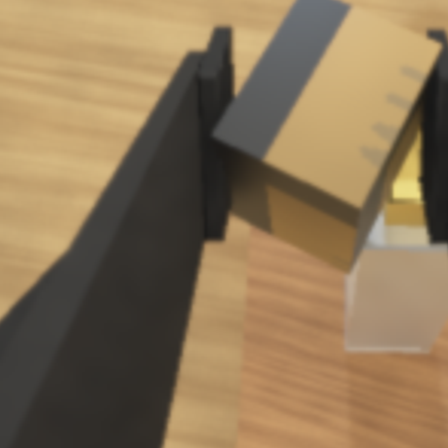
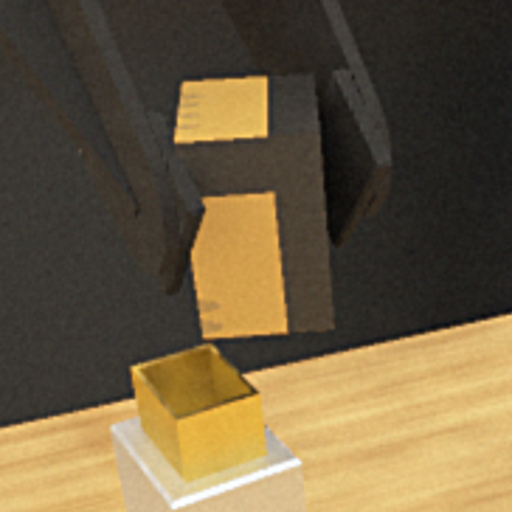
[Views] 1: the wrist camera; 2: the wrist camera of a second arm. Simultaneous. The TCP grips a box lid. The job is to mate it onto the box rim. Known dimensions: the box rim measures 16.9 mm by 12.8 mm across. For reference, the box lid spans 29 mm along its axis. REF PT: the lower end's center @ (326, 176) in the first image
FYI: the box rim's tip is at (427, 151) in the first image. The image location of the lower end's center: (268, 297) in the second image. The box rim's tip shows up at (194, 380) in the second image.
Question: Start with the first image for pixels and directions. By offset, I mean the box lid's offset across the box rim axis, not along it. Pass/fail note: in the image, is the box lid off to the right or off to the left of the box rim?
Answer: Off to the left
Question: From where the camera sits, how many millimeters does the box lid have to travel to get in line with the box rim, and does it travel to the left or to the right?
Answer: 14.3 mm, to the right
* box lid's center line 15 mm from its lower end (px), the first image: (328, 135)
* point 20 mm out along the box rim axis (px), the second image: (175, 251)
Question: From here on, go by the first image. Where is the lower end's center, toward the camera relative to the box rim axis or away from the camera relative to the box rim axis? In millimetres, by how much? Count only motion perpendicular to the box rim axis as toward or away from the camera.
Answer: 8.7 mm toward
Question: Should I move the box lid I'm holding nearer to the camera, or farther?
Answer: I should move it farther.
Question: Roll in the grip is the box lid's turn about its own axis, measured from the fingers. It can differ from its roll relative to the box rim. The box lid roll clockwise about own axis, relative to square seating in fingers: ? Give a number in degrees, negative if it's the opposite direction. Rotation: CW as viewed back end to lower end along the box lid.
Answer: +26
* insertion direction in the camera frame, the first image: [-0.01, 0.51, 0.86]
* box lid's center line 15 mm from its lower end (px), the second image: (258, 201)
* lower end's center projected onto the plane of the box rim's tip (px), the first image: (326, 189)
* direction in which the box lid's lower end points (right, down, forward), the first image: [-0.02, 0.51, 0.86]
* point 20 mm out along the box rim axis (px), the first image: (443, 95)
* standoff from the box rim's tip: 5.8 mm
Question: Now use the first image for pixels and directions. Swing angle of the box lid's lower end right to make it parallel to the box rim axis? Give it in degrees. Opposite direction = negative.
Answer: +1
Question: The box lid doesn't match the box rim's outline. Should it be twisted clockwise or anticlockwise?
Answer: anticlockwise
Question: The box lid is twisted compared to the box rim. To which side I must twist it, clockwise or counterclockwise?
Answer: Counterclockwise
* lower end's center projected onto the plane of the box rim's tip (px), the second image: (271, 332)
